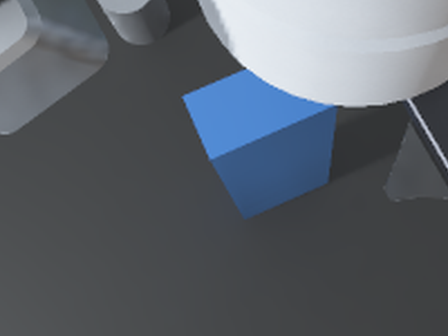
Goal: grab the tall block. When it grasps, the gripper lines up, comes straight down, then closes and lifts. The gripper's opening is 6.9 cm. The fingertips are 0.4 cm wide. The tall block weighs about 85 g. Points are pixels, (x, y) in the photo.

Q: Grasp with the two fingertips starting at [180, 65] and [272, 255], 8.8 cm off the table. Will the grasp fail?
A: No.
